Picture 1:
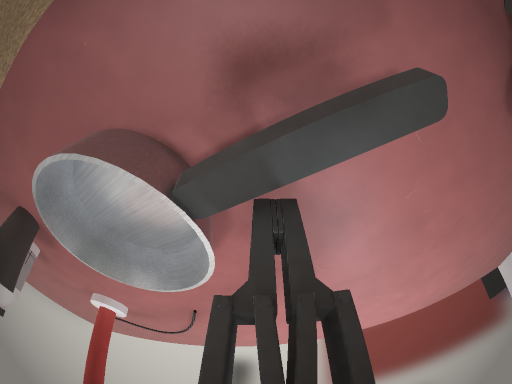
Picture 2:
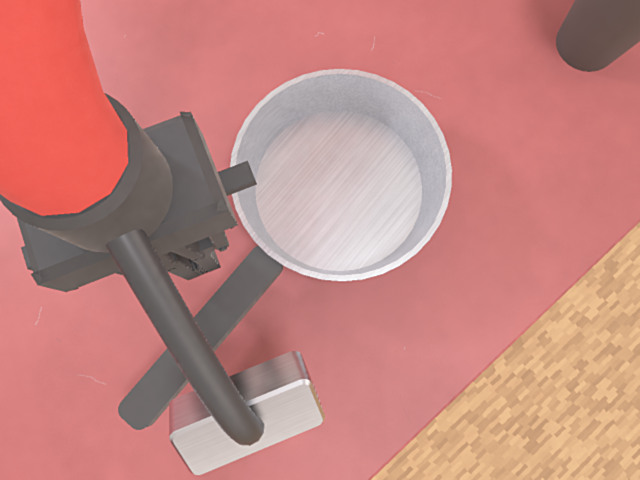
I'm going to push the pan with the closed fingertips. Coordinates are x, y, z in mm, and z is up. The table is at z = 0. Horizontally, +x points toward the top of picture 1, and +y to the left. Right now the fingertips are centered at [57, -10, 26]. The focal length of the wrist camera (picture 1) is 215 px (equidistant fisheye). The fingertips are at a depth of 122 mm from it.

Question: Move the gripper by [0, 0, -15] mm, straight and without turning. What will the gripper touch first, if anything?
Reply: Nothing
